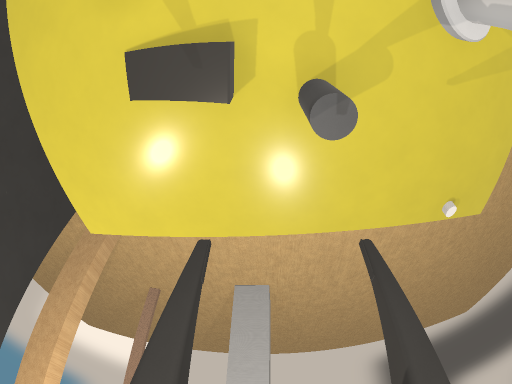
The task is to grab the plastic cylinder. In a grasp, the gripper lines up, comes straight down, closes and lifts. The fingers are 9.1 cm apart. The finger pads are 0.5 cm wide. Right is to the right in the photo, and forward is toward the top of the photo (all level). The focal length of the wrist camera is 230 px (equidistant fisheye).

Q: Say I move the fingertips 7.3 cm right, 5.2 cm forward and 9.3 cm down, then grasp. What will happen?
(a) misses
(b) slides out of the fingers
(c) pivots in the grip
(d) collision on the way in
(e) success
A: d

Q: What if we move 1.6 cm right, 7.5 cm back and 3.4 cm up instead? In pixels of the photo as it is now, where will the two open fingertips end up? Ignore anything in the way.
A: [240, 336] and [354, 331]

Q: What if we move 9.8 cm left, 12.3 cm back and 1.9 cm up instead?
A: [138, 321] and [221, 334]
